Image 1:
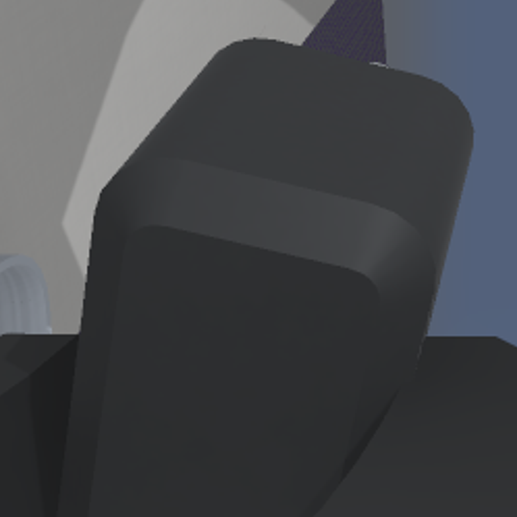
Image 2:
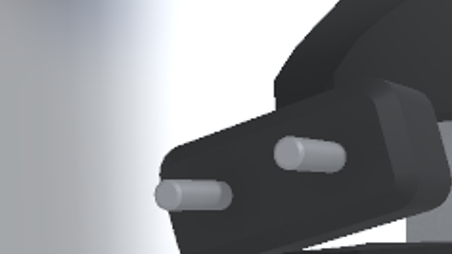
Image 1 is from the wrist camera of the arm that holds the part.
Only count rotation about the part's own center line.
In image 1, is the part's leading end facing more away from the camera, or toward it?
Away

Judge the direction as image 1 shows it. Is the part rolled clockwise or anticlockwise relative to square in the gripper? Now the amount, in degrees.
Clockwise, 15 degrees
